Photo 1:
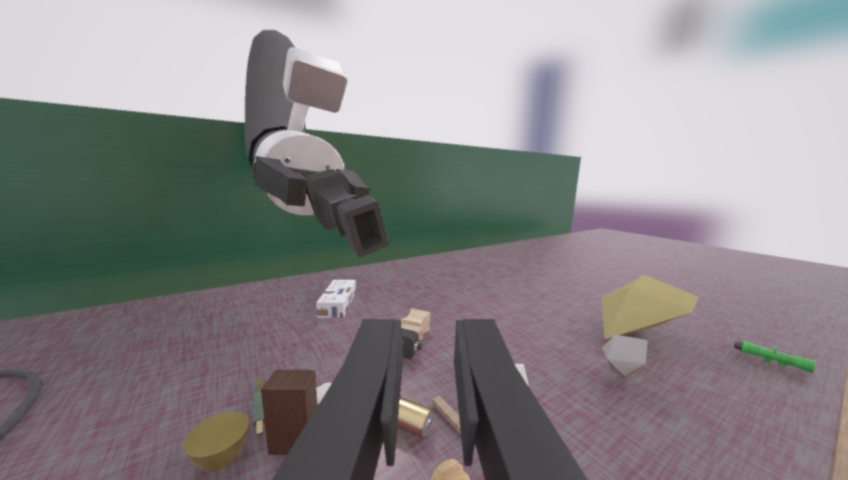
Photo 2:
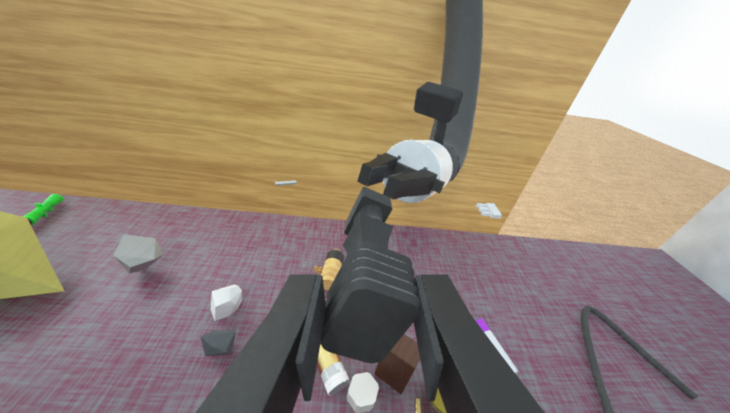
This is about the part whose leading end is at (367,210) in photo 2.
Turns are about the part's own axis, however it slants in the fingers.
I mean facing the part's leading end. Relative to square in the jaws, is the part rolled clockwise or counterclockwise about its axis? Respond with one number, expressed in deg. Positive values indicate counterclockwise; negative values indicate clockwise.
25

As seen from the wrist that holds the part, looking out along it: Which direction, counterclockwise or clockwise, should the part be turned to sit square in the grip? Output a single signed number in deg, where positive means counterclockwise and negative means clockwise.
25

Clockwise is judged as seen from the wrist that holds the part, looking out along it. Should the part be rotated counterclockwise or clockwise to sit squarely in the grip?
counterclockwise
